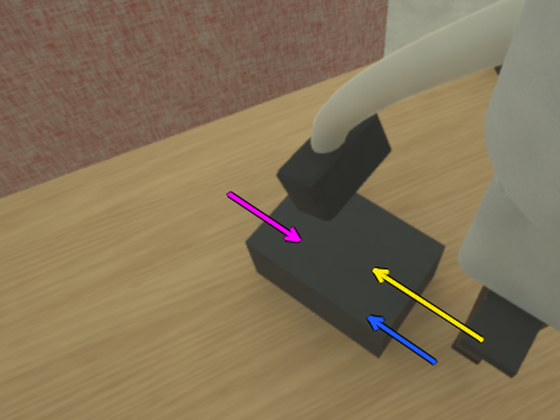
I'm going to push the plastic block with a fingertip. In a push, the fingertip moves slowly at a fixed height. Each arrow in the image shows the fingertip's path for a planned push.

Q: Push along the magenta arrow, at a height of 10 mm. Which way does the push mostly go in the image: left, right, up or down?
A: right

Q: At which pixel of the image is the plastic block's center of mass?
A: [345, 260]

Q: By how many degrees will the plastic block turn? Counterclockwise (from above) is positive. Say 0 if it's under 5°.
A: 0
